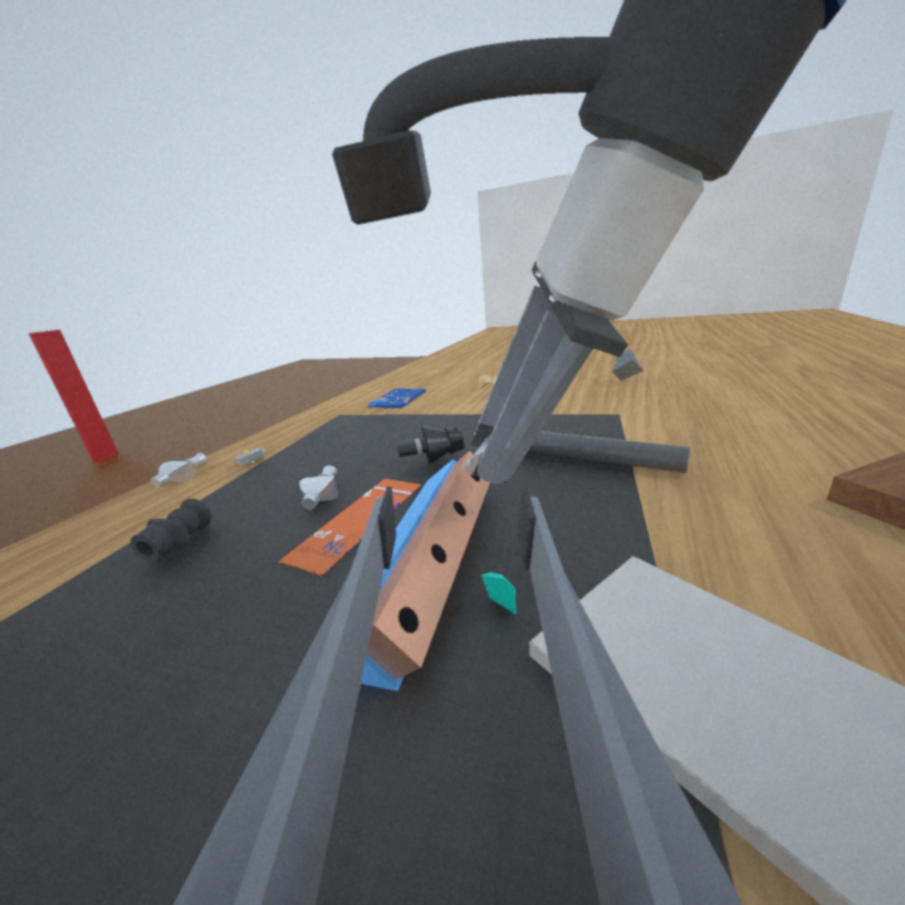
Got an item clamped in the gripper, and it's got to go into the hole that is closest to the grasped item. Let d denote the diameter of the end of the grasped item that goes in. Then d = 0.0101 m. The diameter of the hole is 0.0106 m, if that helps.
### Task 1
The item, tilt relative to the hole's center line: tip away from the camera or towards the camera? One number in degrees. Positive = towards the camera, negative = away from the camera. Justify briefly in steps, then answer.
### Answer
Tip at [470, 467]
10 mm back along its center line: [479, 461]
If it were straight, that would be at [481, 458]
The difference has a component of 2.3 px towards the camera
At about 0.68 px/mm, that's 2.3 / 0.68 = 3.4 mm
Its rear end leans asin(3.4 / 10) = 20° that way, so its tip points away from the camera
Answer: -20
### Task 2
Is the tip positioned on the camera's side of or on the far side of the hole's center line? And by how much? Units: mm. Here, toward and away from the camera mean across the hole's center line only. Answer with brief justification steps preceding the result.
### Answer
Tip at [470, 467], hole at [474, 475]
Gap along the axis ≈ 6.0 mm
Pushed straight in, it lands at [463, 472]
Its miss has a component of 6.8 px towards the camera
Scale that way ≈ 0.7 px/mm
Offset = 6.8 / 0.7 = 9.7 mm
Answer: Camera's side, 9.7 mm
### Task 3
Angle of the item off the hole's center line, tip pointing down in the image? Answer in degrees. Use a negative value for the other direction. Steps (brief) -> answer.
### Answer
Tip at [470, 467]
10 mm back along its center line: [479, 461]
If it were straight, that would be at [481, 458]
The difference has a component of 1.3 px down in the image
At about 1.59 px/mm, that's 1.3 / 1.59 = 0.8 mm
Its rear end leans asin(0.8 / 10) = 5° that way, so its tip points up in the image
Answer: -5
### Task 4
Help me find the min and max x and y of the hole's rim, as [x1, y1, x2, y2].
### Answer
[469, 468, 480, 482]
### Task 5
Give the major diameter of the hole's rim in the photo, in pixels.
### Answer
16 px
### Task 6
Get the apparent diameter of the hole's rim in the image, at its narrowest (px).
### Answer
7 px
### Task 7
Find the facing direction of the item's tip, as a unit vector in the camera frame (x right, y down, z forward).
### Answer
[-0.54, 0.39, 0.74]
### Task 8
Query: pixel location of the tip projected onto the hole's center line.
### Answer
[481, 470]
